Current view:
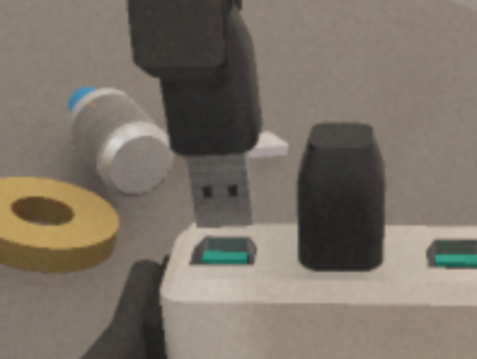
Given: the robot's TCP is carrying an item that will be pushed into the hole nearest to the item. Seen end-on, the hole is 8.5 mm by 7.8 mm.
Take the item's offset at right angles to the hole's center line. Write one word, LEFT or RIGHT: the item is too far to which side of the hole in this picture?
RIGHT
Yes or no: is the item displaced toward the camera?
No
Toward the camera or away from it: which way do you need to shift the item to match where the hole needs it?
Toward
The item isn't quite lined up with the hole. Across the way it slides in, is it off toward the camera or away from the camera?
away
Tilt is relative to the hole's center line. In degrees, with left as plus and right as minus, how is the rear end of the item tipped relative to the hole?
+4°
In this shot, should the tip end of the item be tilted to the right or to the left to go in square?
It should be tilted to the left.
